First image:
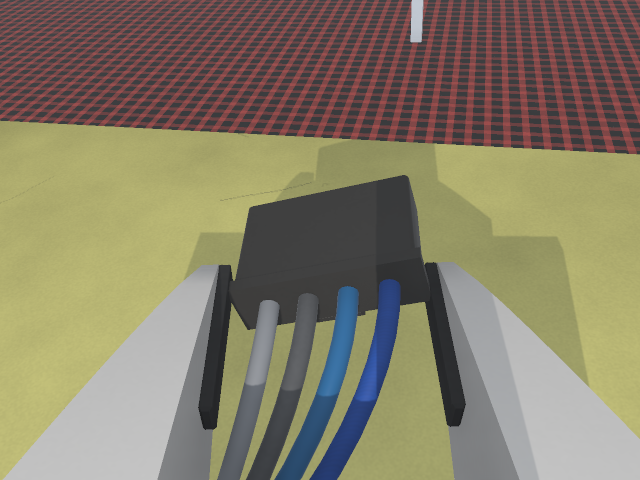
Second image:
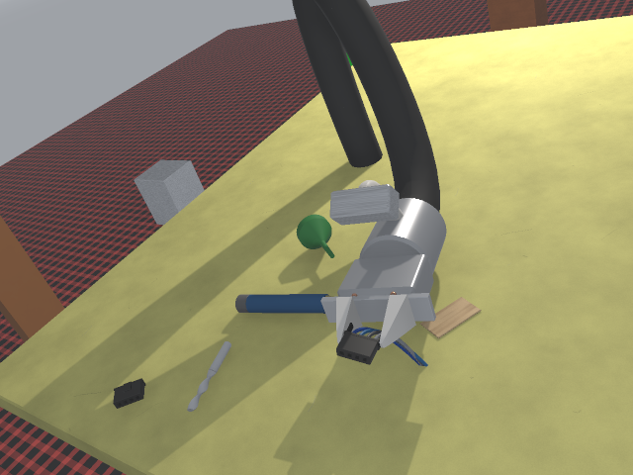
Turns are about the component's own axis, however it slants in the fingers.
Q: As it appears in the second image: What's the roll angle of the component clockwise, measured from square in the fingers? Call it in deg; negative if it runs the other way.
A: 17

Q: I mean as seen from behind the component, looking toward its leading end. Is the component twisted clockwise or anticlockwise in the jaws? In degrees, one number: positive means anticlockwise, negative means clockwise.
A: 17

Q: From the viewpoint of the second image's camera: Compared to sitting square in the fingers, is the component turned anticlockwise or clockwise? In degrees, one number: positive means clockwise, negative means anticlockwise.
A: 17

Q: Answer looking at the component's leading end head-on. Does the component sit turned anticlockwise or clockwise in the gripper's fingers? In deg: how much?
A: Clockwise, 17 degrees
